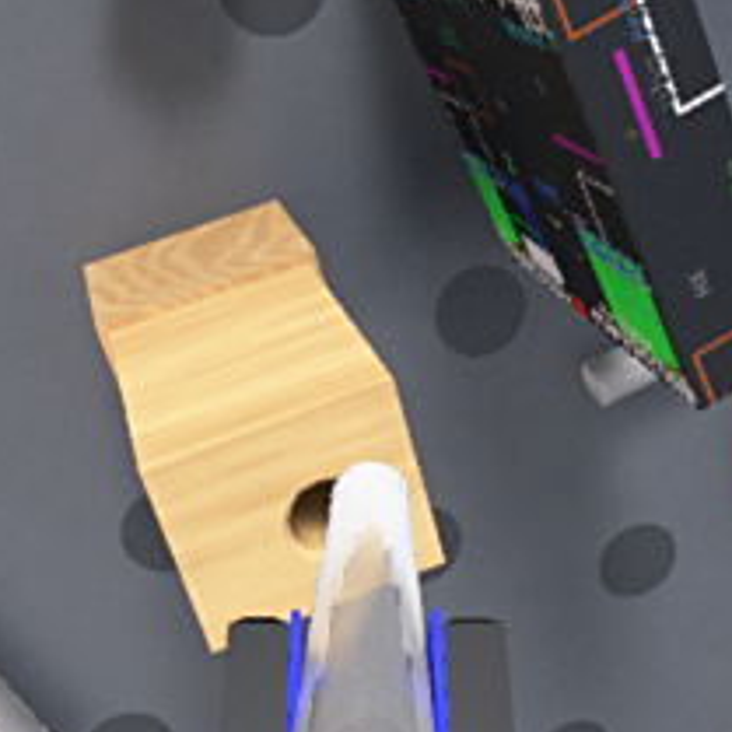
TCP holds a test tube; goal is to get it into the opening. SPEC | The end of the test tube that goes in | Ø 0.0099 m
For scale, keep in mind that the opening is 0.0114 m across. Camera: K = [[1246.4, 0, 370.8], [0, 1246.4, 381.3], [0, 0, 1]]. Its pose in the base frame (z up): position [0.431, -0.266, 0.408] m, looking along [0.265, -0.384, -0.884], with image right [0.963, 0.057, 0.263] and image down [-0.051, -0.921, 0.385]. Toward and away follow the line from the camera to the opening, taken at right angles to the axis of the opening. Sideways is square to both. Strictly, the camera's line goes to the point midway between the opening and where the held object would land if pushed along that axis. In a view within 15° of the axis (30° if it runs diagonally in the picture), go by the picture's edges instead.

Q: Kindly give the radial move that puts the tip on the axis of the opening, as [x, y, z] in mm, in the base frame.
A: [-2.0, -8.9, 0.0]

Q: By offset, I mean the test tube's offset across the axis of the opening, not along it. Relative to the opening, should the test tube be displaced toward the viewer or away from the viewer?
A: Away from the viewer

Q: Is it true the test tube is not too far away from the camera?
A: Yes

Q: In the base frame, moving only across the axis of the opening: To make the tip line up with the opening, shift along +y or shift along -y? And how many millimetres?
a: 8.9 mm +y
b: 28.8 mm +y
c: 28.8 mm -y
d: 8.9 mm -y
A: d

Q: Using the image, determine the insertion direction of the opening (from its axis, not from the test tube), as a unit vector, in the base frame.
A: [0.00, 0.00, -1.00]

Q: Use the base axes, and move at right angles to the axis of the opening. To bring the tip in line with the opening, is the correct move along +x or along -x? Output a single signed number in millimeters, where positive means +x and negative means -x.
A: -2.0

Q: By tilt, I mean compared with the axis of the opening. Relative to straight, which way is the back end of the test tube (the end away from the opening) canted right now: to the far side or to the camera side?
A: Camera side
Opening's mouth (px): (331, 519)
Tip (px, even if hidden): (370, 499)
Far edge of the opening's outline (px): (347, 550)
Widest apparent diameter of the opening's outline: 83 px
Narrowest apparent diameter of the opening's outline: 70 px
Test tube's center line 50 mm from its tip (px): (366, 633)
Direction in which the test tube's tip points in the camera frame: [0.01, -0.14, 0.99]
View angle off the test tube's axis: 13 degrees
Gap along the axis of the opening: 11.1 mm
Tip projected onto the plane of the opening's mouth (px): (348, 460)
